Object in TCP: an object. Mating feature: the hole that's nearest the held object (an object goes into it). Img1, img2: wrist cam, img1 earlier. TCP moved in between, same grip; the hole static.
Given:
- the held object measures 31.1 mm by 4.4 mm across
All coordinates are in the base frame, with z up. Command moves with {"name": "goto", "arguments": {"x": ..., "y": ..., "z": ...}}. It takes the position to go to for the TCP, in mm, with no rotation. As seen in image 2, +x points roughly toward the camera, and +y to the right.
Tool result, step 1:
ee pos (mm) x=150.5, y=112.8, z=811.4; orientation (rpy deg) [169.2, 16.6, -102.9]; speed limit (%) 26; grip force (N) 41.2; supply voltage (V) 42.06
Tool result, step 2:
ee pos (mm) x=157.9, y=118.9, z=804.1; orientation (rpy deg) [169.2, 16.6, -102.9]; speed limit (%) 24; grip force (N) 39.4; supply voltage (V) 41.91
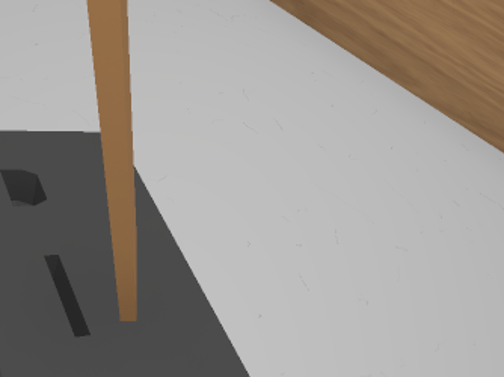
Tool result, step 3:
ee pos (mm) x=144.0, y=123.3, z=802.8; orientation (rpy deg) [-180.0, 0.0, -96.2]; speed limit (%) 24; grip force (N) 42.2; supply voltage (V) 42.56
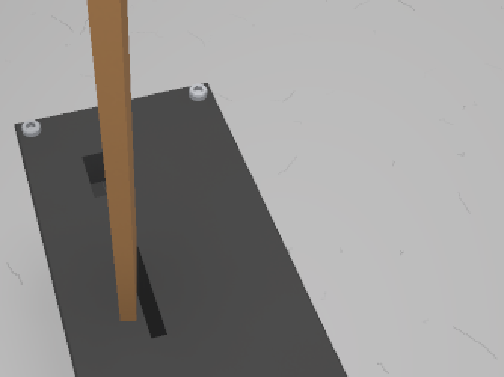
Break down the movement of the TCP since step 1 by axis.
x=-6.5, y=10.5, z=-8.6
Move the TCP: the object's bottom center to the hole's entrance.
{"name": "goto", "arguments": {"x": 146.1, "y": 127.5, "z": 796.2}}
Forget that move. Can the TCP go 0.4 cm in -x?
{"name": "goto", "arguments": {"x": 140.0, "y": 123.3, "z": 802.8}}
